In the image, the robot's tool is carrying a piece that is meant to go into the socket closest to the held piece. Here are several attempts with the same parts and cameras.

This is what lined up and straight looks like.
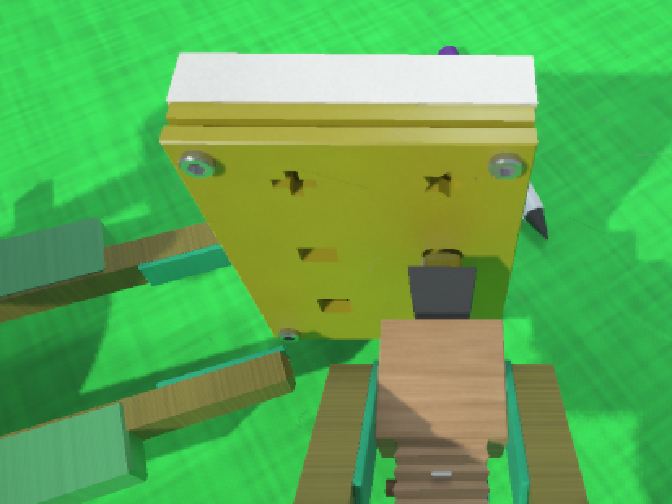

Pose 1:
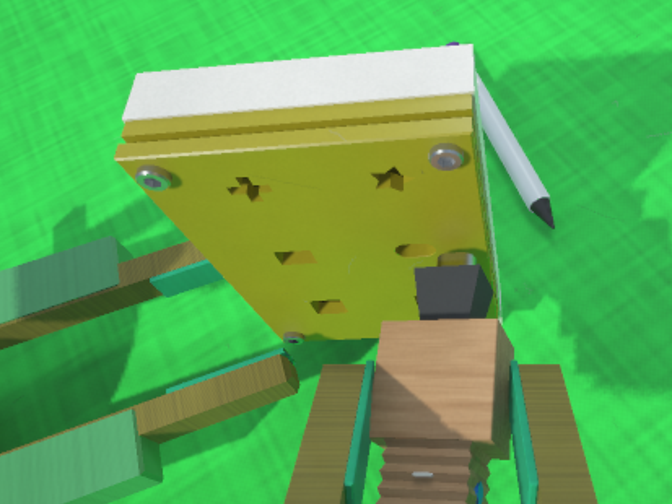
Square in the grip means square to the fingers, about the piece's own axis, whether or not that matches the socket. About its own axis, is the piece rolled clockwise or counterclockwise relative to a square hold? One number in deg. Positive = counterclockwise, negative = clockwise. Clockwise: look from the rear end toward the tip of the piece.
16
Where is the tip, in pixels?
(456, 258)
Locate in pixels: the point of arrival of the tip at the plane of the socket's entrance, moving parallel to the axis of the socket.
(456, 249)

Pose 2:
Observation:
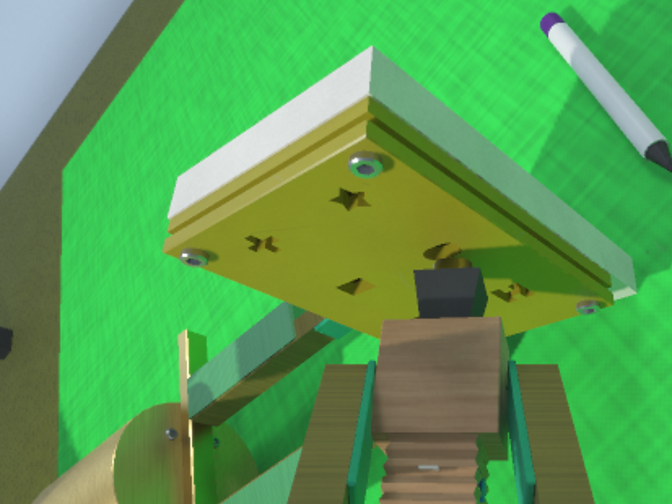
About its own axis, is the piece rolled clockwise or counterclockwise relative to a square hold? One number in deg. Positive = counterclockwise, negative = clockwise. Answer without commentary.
11
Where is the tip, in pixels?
(453, 264)
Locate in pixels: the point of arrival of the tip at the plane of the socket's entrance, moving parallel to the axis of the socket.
(453, 258)

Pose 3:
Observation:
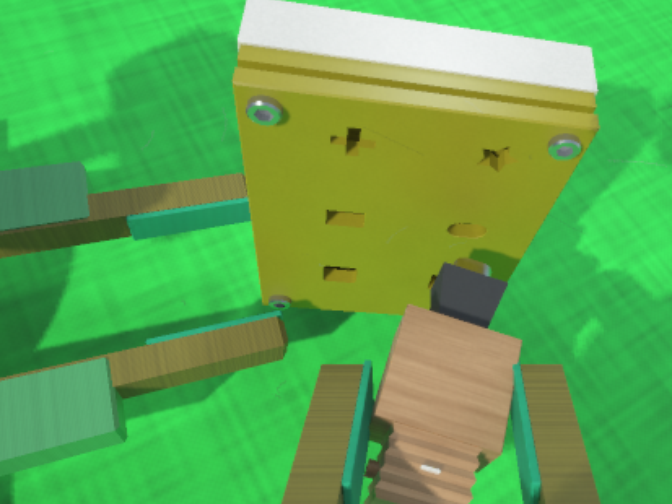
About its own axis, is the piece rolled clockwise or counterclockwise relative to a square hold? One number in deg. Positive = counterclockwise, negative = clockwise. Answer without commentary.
-13
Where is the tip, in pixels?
(473, 266)
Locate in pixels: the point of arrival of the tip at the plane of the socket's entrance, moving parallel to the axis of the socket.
(472, 234)

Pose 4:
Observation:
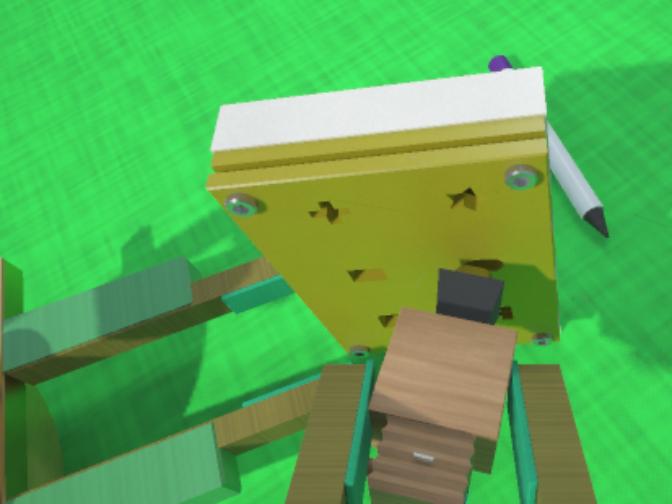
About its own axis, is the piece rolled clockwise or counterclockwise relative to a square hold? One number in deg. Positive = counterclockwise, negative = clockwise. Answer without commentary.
-1
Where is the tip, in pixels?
(474, 274)
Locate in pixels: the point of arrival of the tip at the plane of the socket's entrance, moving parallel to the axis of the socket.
(474, 265)

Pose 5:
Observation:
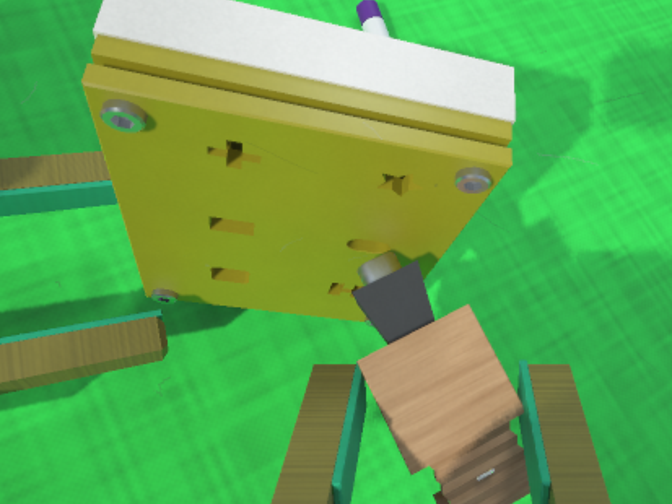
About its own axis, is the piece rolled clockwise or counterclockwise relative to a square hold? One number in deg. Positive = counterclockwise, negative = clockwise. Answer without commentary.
-2
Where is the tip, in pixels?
(375, 261)
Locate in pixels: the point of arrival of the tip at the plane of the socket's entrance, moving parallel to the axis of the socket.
(376, 249)

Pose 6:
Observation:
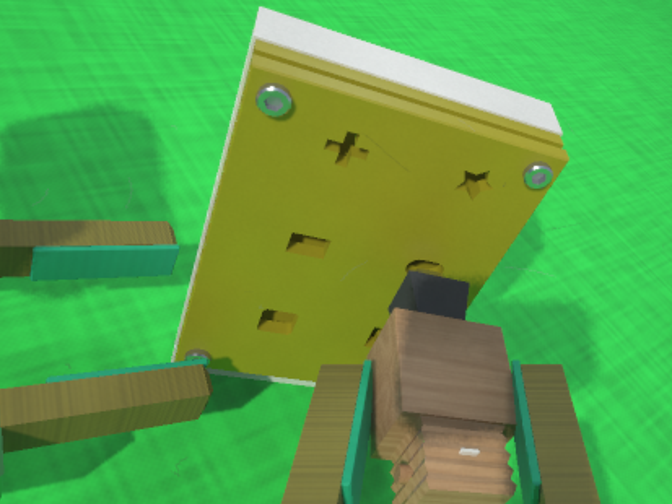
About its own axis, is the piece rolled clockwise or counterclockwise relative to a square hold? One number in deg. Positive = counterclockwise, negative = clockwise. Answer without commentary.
-23
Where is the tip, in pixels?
(425, 278)
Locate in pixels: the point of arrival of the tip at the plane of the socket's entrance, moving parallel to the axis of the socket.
(424, 270)

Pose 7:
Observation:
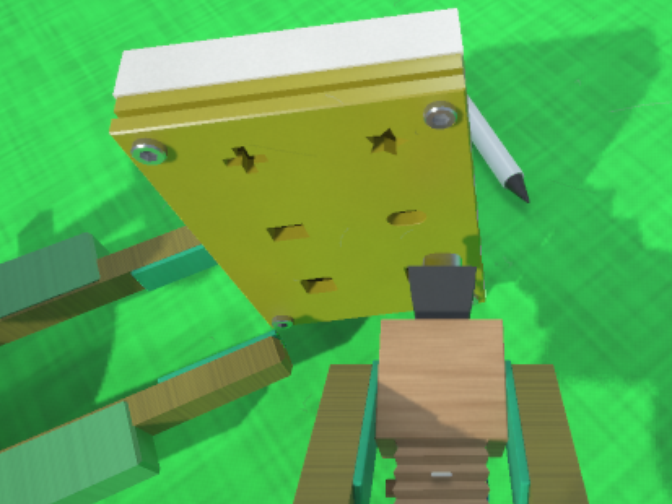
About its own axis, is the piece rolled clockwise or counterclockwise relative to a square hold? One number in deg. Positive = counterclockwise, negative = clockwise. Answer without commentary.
0
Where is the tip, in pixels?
(442, 259)
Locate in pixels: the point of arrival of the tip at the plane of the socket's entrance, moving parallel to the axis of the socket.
(438, 217)
